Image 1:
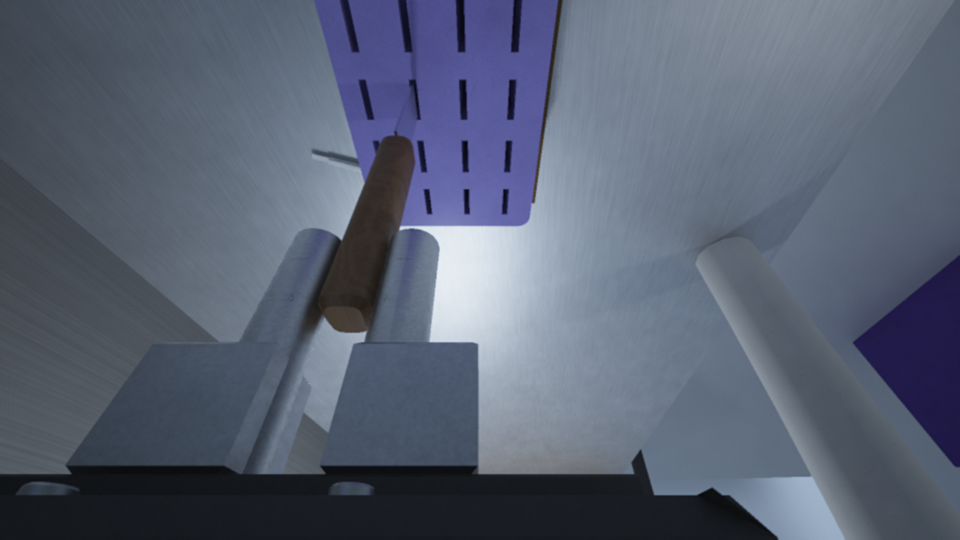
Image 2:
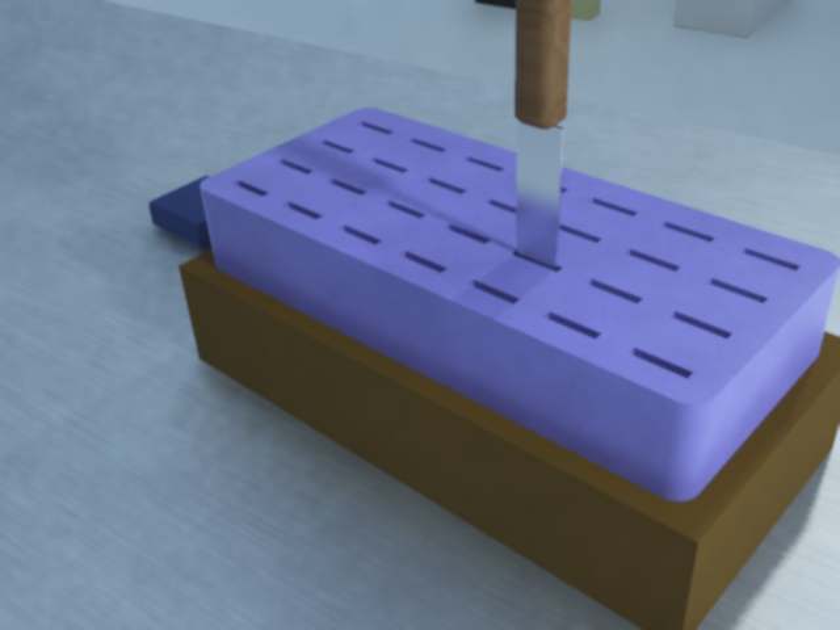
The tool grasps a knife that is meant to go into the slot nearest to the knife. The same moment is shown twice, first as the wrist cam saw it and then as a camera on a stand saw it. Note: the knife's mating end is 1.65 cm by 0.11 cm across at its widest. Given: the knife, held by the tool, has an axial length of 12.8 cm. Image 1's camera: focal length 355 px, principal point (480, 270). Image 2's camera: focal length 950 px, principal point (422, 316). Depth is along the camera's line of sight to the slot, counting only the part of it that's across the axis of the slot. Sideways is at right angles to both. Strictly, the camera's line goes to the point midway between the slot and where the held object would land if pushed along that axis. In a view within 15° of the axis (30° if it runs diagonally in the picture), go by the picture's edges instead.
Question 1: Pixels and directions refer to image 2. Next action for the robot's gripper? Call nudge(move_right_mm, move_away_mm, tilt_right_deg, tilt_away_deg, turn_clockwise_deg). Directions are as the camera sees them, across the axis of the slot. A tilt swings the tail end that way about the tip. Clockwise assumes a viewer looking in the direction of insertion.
nudge(0.0, 0.0, 0, 0, 0)
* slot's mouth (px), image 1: (414, 100)
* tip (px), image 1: (414, 100)
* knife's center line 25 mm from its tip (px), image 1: (407, 123)
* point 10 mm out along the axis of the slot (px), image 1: (412, 109)
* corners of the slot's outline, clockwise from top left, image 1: (408, 79), (416, 79), (420, 119), (413, 119)
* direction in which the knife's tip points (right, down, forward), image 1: [0.00, -0.73, 0.68]
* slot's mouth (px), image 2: (536, 260)
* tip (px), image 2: (536, 259)
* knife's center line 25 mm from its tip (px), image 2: (538, 192)
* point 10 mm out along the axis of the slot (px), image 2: (537, 234)
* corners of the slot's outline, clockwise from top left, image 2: (510, 254), (516, 249), (563, 267), (556, 272)
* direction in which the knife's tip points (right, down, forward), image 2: [0.04, 0.82, 0.57]
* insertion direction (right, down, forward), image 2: [0.04, 0.82, 0.57]
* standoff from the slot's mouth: 0.5 mm
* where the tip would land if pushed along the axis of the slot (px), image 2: (536, 260)
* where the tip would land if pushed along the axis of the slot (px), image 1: (414, 100)
